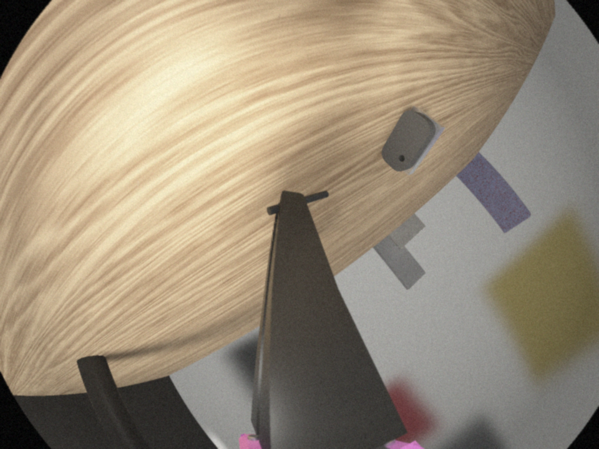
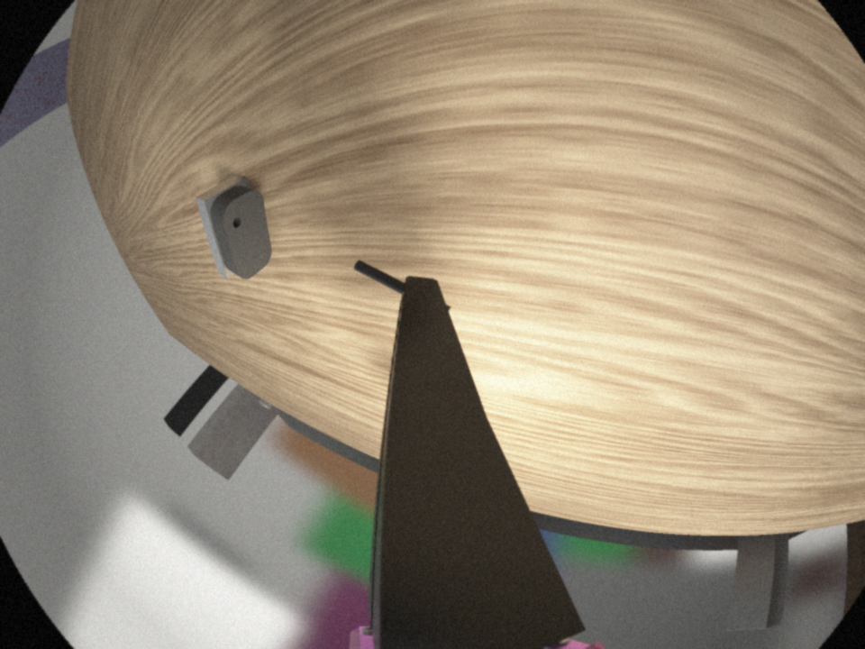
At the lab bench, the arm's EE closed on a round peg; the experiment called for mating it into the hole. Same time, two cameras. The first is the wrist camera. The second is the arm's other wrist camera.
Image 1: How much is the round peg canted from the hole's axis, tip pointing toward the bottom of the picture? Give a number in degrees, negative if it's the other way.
+2

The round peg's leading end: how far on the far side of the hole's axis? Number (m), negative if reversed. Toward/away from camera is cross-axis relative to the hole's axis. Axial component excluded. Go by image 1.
+0.0071

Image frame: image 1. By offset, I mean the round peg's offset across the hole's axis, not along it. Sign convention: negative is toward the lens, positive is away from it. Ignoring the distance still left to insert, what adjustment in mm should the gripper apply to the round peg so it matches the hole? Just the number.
-7.1

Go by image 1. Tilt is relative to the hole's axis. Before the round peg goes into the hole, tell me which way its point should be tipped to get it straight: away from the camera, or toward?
Toward

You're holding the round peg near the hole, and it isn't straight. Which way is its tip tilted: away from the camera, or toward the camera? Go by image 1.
away
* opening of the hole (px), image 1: (401, 158)
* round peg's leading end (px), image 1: (326, 193)
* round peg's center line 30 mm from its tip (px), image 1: (283, 206)
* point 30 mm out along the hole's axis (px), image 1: (383, 162)
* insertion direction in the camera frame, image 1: [0.78, -0.34, 0.53]
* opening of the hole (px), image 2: (237, 222)
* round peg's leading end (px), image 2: (357, 264)
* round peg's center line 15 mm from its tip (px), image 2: (391, 282)
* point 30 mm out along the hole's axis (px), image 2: (271, 238)
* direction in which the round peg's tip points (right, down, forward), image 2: [-0.88, -0.46, 0.07]
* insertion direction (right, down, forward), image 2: [-0.90, -0.43, 0.12]
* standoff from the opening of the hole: 0.0853 m
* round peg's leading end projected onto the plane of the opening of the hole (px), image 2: (228, 207)
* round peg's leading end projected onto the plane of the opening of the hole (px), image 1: (398, 170)
